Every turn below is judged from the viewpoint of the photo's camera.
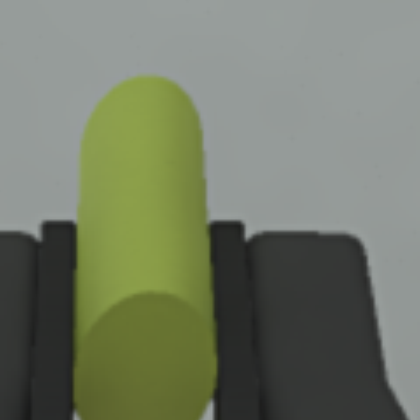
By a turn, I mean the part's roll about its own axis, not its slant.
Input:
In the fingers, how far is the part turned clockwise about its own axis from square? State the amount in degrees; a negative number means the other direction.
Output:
10
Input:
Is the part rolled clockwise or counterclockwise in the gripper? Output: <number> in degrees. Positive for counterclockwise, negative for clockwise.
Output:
-10
